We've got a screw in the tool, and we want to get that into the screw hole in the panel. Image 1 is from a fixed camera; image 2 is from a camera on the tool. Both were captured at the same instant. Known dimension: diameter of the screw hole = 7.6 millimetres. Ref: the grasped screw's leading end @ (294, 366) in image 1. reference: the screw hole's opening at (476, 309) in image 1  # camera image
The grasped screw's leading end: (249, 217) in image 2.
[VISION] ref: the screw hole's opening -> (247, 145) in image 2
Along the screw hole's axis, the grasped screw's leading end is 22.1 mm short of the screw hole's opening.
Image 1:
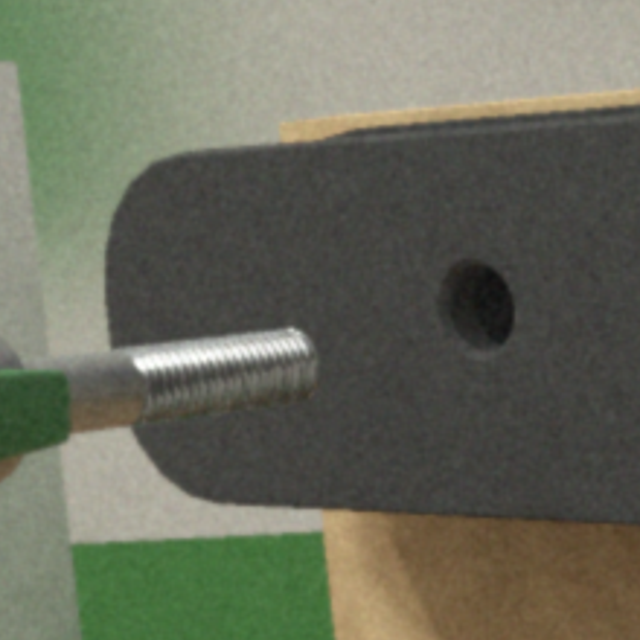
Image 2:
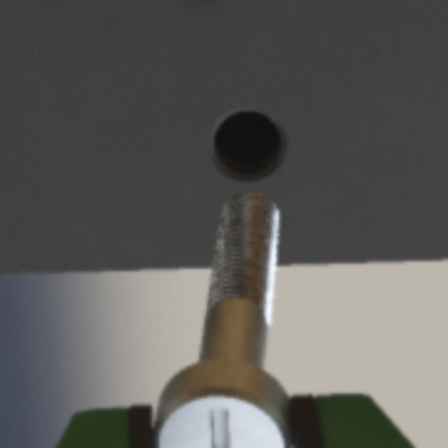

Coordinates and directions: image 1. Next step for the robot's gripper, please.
Tilt the screw's rear end 3° down in the image and 5° away from the camera, pivoting on its leading end. Move the screw 1.4 mm up in the image. Then guide it straight in.
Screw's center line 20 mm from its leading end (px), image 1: (116, 388)
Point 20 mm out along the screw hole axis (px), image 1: (310, 344)
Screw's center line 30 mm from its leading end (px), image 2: (228, 389)
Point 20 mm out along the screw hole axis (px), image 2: (250, 220)
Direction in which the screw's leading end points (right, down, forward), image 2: [0.11, -0.60, 0.79]
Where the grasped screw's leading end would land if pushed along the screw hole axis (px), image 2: (246, 133)
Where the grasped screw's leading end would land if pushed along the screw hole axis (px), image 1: (478, 325)
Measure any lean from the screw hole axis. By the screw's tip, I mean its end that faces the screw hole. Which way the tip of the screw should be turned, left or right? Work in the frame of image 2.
It should be turned to the left.
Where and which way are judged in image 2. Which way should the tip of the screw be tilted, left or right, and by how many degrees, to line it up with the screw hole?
Left, 5 degrees
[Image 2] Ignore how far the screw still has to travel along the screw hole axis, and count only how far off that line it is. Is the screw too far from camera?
No
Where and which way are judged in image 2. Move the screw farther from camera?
Yes
